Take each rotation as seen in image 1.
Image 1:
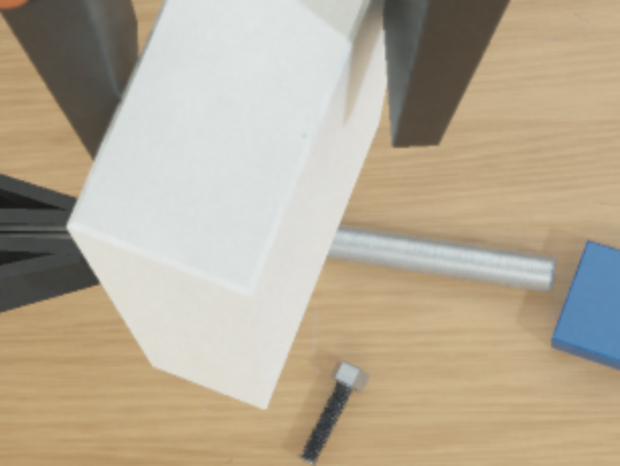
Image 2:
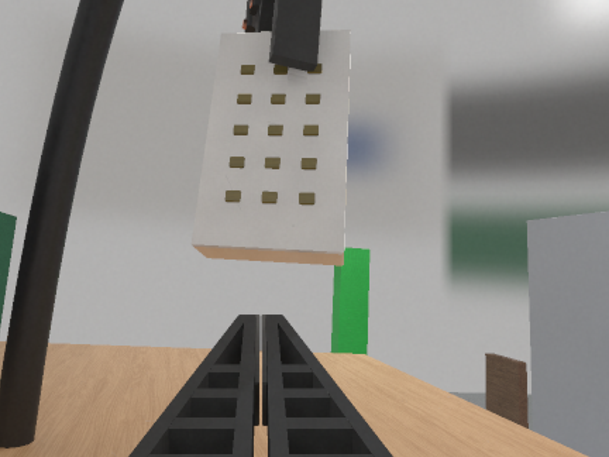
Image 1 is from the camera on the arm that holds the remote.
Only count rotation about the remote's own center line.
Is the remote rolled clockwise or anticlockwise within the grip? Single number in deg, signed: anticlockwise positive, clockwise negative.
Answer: -24
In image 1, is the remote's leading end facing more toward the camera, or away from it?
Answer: Away
